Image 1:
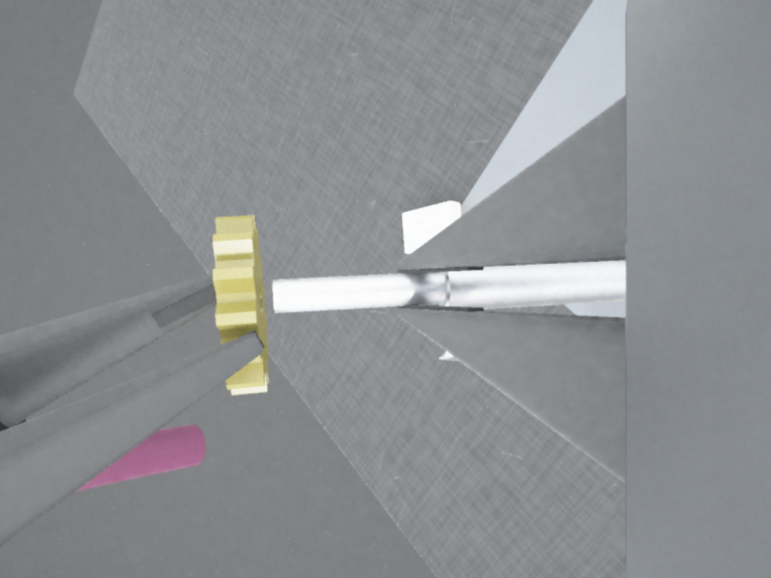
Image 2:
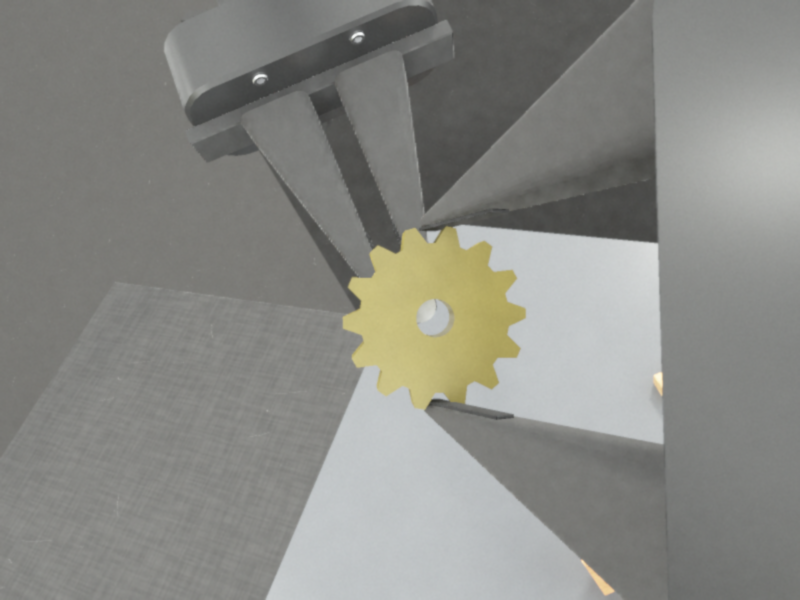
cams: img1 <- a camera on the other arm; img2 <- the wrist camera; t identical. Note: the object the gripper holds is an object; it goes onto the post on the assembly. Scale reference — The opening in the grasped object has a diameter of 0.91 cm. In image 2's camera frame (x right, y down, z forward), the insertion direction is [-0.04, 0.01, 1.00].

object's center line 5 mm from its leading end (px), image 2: (433, 317)
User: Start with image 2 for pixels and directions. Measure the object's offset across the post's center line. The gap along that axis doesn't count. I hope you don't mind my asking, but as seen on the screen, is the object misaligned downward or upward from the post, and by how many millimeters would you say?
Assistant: Downward, 3 mm
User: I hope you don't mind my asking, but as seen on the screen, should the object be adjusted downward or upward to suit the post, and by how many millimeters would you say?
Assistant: Upward, 3 mm
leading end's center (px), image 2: (431, 316)
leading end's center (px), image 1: (261, 302)
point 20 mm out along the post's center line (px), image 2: (426, 306)
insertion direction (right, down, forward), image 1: [0.98, -0.05, 0.17]
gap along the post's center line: 3 mm
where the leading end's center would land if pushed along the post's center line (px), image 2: (430, 316)
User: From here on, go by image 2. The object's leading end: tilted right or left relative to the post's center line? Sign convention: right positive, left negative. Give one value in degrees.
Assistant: -2
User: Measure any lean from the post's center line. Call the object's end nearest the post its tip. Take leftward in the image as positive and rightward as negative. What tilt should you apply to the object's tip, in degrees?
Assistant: -2°
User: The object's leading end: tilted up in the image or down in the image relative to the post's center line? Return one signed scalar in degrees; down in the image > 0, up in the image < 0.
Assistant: -1
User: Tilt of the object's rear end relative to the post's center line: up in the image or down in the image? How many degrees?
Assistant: down, 1 degree
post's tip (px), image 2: (420, 306)
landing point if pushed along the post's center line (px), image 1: (274, 301)
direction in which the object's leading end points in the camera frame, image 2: [-0.07, -0.01, 1.00]
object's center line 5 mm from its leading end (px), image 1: (240, 304)
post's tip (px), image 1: (273, 296)
